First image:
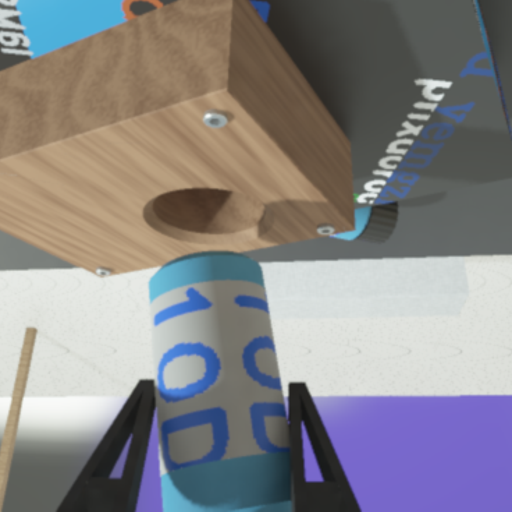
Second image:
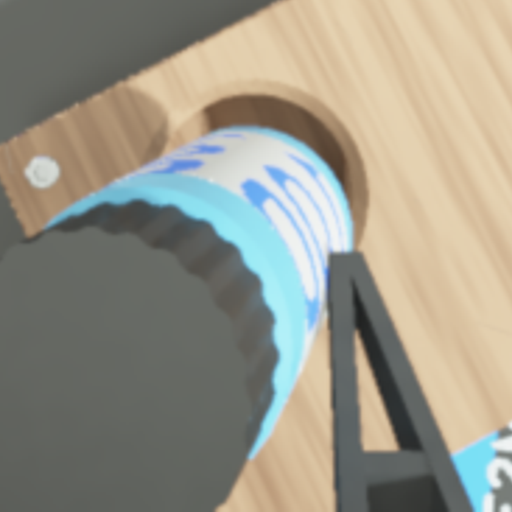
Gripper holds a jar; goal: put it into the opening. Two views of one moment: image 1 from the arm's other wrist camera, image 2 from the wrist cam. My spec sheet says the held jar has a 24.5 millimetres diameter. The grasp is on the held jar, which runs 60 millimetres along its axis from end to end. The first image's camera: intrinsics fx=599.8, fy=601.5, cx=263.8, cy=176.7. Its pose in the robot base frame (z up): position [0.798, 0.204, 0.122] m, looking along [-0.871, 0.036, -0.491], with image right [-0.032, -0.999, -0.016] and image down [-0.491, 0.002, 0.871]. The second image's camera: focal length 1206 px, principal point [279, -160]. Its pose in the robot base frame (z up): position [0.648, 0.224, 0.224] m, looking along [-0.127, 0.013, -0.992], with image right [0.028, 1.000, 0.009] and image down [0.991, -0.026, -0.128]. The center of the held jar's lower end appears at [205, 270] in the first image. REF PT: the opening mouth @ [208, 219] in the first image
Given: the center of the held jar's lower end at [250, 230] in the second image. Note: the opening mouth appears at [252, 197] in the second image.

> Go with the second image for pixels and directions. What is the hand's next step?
Tilt the jar's back end 10° to the right, pivoting on its leading end. Move the jar 1.7 mm toward the top of the picture. Then slide it straight in.
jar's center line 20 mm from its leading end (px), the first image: [216, 363]
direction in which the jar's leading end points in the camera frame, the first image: [-0.16, -0.86, 0.49]
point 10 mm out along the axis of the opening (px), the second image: [251, 210]
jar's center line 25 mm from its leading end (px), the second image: [202, 280]
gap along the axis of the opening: 13.0 mm
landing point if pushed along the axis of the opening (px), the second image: [251, 211]
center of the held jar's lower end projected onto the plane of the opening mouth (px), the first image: [208, 215]

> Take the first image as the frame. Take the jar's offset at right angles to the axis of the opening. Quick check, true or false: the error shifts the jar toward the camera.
True

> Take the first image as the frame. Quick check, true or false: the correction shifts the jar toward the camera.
False
